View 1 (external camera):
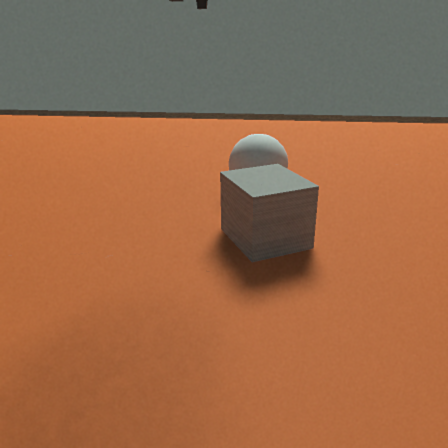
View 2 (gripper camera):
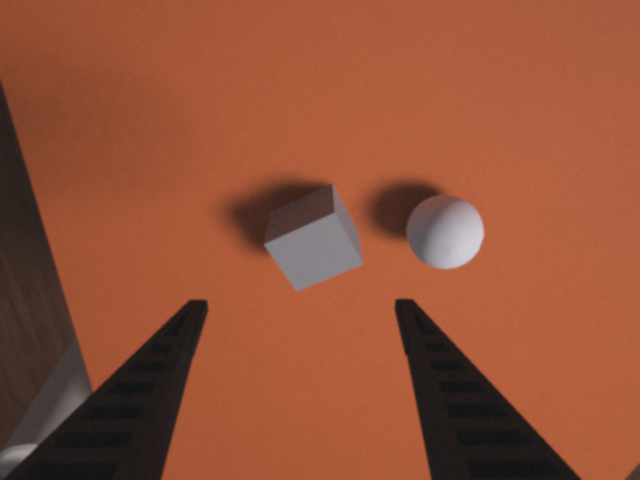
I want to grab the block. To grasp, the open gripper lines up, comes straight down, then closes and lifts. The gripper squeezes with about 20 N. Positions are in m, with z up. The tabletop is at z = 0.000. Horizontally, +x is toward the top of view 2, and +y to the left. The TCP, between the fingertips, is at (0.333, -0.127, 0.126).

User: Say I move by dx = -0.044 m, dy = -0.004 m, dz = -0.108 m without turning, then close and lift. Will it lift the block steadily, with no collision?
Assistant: Yes

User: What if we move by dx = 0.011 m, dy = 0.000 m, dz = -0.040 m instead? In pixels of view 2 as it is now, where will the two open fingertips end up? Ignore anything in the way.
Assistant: (224, 222) and (382, 222)

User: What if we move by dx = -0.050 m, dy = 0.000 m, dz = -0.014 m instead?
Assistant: (230, 367) and (379, 366)

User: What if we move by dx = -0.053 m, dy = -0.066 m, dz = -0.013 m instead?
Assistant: (375, 372) and (523, 371)

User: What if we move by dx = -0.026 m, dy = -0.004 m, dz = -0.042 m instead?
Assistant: (242, 286) and (384, 286)

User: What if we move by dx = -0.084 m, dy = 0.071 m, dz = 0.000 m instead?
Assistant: (81, 442) and (226, 441)

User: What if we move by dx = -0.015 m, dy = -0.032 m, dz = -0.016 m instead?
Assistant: (297, 305) and (461, 305)

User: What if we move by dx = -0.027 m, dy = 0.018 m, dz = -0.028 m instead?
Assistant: (190, 308) and (340, 307)
